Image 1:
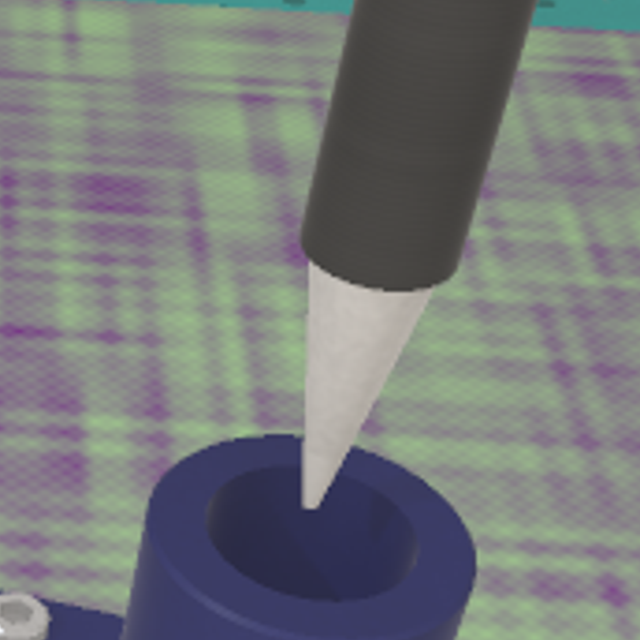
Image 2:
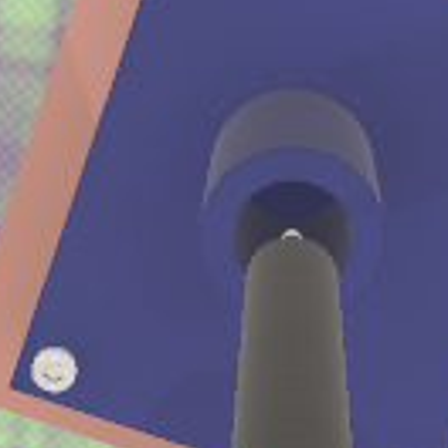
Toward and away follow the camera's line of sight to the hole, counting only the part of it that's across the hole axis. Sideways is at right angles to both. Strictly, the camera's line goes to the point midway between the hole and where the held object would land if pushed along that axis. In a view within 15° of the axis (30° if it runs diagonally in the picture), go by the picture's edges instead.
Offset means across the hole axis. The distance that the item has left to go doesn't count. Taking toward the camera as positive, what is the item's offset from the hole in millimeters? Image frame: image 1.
-1.1 mm
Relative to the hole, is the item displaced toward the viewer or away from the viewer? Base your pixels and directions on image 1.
Away from the viewer
